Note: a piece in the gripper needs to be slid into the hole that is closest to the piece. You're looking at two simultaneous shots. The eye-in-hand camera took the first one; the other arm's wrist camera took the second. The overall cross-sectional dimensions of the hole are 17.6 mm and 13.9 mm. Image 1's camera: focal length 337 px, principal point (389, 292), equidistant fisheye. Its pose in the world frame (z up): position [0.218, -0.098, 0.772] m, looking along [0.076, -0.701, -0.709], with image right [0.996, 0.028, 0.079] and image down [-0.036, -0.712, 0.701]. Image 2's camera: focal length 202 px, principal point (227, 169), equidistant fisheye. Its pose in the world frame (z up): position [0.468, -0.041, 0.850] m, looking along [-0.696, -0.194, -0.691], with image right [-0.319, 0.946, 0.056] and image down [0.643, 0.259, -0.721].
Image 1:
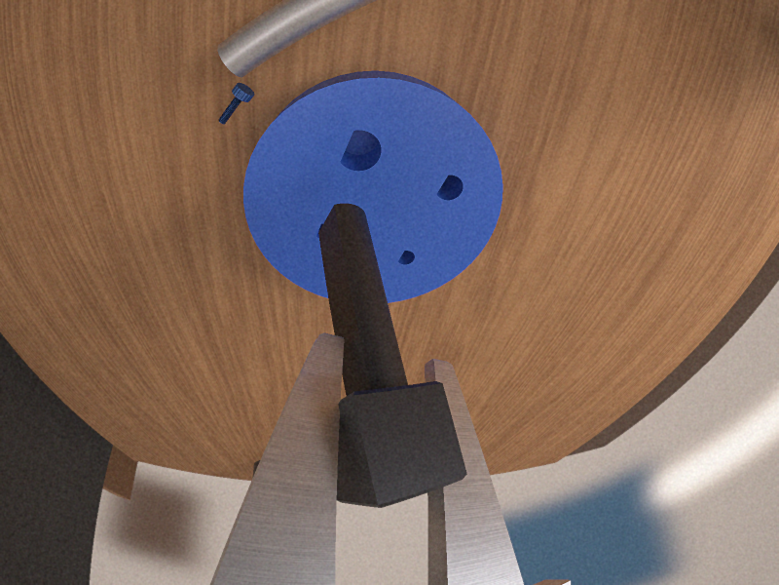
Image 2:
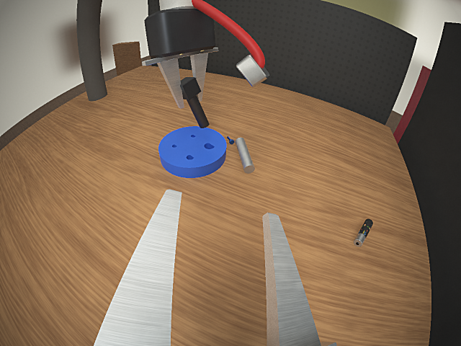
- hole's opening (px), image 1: (358, 150)
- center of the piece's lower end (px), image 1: (340, 221)
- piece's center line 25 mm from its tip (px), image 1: (353, 288)
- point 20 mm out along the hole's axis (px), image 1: (358, 171)
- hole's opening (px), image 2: (209, 145)
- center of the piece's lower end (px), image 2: (204, 125)
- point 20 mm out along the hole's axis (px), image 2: (209, 136)
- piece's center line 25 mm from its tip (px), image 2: (198, 112)
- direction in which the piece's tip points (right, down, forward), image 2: [0.30, 0.65, 0.70]
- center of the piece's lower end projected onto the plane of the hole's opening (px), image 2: (204, 142)
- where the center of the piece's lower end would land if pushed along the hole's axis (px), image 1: (343, 176)
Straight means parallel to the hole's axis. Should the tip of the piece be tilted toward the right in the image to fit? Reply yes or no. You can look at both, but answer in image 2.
no
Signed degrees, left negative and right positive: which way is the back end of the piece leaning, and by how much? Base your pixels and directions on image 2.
-21°
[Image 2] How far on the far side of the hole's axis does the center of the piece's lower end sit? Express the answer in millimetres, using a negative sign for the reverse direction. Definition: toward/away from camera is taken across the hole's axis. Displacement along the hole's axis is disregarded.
10.3
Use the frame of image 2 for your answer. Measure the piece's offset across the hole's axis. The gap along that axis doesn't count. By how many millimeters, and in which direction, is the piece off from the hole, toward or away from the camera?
10.3 mm away from the camera
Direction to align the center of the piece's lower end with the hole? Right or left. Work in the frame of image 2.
right
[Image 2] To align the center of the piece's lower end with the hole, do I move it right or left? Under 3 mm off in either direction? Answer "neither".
right
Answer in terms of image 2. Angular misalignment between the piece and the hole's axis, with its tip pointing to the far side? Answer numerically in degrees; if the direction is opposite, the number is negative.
1
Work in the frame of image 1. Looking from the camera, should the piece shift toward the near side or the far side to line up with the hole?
Near side
